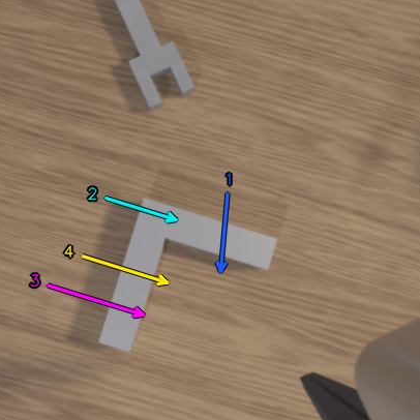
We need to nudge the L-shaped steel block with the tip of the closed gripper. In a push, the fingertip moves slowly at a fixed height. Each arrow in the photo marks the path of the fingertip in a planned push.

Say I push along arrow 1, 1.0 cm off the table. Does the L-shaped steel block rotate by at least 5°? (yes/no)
yes
